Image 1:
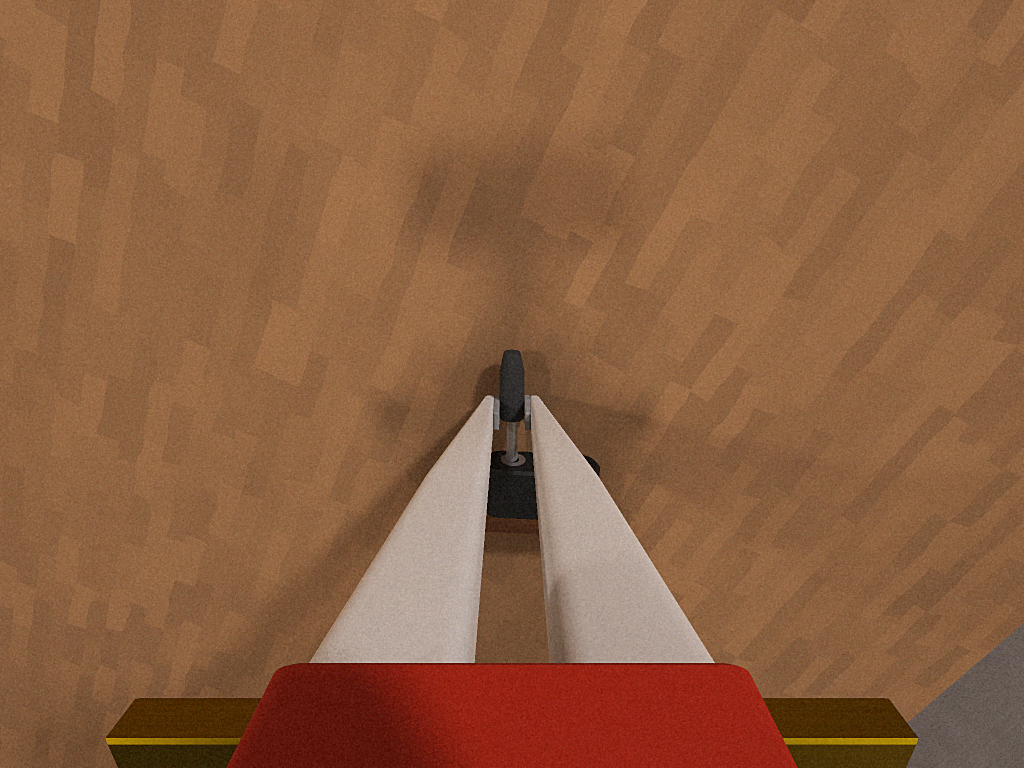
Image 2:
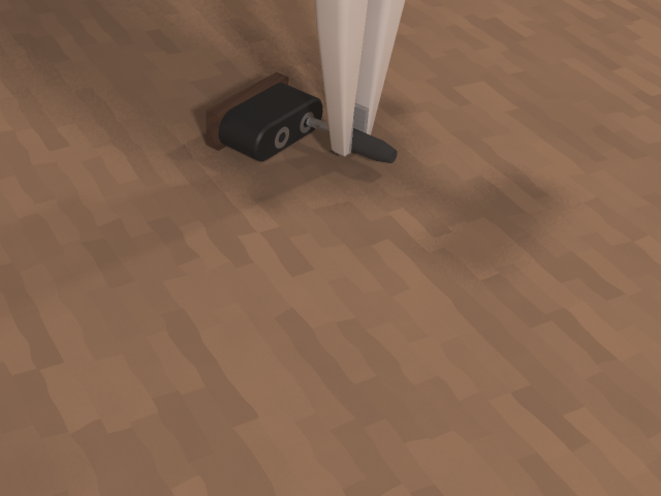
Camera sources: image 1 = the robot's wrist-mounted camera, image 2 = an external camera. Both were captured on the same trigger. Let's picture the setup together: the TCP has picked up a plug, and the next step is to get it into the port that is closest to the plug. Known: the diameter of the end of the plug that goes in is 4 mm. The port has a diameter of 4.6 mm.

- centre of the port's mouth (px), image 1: (513, 459)
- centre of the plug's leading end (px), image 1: (512, 460)
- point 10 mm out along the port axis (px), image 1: (514, 436)
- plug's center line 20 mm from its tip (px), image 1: (512, 412)
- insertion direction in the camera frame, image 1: [-0.04, 0.93, 0.37]
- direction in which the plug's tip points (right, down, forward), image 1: [0.00, 0.93, 0.36]
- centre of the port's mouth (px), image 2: (306, 122)
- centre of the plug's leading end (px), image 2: (308, 120)
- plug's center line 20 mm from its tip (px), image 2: (346, 136)
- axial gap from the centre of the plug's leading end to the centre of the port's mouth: 0.2 mm
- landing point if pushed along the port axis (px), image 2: (307, 120)
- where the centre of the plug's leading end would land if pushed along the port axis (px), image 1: (511, 460)

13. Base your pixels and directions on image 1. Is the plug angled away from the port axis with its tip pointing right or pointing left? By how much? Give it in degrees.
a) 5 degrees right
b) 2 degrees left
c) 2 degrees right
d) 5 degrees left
c

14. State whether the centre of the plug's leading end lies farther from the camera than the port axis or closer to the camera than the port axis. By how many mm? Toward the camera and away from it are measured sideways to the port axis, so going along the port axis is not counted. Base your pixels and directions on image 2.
0.2 mm closer

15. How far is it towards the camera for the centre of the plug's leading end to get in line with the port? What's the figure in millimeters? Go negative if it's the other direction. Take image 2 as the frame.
-0.2

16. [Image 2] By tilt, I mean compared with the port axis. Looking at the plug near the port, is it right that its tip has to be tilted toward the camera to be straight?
No

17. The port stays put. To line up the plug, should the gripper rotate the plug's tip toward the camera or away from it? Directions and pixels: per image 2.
Rotate the tip 2° away from the camera.
